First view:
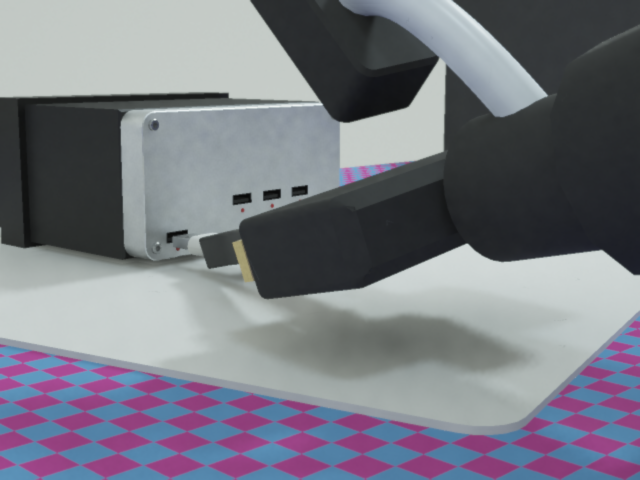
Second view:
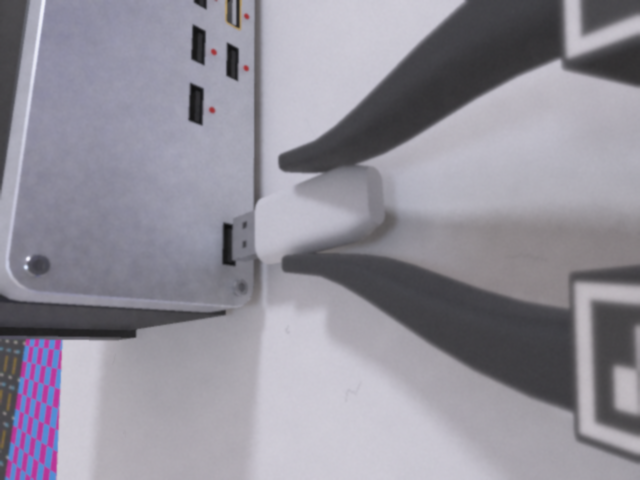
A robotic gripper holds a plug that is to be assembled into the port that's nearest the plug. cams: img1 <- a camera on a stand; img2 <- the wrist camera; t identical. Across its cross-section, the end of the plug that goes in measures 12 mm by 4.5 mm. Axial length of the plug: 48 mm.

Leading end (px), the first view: (183, 239)
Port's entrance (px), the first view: (177, 236)
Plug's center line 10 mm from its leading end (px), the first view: (199, 242)
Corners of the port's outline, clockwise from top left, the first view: (166, 232), (187, 229), (188, 240), (166, 243)
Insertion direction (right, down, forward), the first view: [-0.76, -0.11, 0.63]
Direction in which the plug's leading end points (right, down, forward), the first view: [-0.76, -0.12, 0.63]
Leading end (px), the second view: (238, 240)
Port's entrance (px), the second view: (229, 244)
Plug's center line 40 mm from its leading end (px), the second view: (346, 204)
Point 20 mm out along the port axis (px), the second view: (275, 228)
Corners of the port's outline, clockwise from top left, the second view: (222, 221), (236, 224), (236, 266), (221, 264)
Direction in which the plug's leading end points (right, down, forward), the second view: [-0.71, 0.21, 0.68]
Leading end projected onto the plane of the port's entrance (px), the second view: (233, 241)
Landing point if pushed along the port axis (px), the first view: (178, 239)
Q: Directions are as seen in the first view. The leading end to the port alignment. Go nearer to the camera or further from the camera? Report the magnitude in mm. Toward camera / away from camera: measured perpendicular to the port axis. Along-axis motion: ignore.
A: Nearer, 1 mm
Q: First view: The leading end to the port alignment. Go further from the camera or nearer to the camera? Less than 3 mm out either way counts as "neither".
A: neither
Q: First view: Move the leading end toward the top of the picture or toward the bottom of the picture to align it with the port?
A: Up
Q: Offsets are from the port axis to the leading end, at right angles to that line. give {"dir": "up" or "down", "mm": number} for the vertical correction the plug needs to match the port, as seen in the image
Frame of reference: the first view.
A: {"dir": "up", "mm": 1}
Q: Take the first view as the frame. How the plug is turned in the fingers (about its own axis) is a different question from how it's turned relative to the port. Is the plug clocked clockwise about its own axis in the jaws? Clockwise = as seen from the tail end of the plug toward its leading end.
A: Yes
